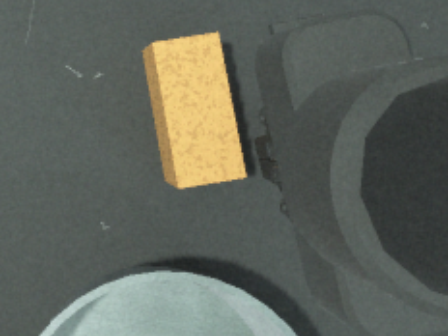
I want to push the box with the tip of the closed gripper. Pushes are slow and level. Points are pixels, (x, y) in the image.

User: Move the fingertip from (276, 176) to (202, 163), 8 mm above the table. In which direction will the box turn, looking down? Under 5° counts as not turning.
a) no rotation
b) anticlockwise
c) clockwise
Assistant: c
